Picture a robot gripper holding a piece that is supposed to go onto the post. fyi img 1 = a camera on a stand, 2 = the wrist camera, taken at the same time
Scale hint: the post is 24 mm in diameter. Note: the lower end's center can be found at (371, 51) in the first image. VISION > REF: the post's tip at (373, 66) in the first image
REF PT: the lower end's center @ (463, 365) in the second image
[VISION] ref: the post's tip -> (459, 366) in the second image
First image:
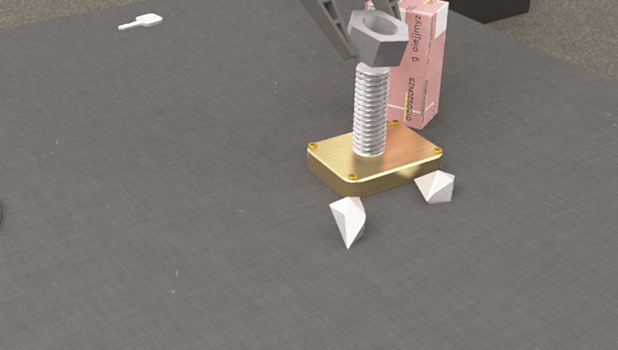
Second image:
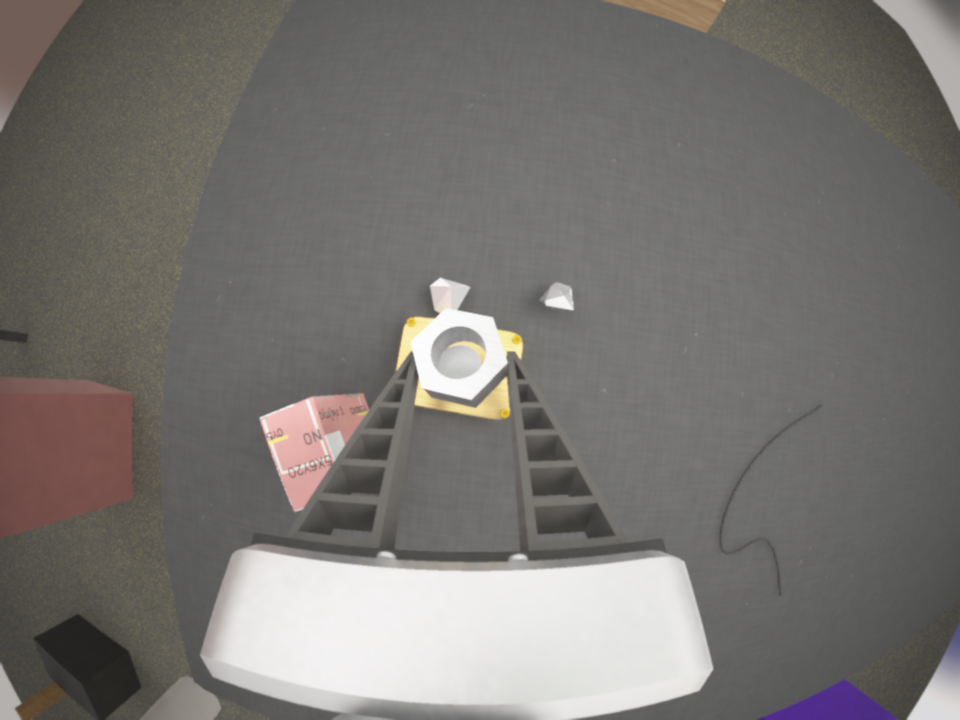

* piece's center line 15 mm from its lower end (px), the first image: (378, 32)
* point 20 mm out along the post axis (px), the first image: (375, 39)
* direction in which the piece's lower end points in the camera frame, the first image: [-0.25, 0.77, 0.59]
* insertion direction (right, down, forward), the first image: [-0.02, 0.86, 0.51]
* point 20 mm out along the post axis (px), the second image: (457, 364)
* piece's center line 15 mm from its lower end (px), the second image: (459, 355)
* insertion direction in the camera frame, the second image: [0.00, 0.05, 1.00]
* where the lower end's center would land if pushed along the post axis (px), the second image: (464, 366)
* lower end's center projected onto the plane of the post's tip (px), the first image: (370, 67)
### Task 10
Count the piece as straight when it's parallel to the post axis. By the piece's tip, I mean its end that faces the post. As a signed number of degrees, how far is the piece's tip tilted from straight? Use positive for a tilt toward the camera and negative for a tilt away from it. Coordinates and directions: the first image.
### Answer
-6°
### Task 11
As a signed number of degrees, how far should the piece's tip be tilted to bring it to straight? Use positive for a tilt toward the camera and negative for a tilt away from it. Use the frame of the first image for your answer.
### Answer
+6°
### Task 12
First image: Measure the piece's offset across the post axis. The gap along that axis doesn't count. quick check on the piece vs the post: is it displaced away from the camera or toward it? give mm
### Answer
toward the camera, 2.0 mm
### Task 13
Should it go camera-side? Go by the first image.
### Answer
No.
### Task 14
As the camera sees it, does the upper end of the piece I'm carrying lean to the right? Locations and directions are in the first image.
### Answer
Yes
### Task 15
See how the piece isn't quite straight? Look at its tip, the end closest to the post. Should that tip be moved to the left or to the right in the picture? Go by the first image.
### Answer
Right
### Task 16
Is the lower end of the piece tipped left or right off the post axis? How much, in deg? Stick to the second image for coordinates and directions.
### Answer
5° right
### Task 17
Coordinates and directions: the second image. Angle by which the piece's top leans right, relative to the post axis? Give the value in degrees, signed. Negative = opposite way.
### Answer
-5
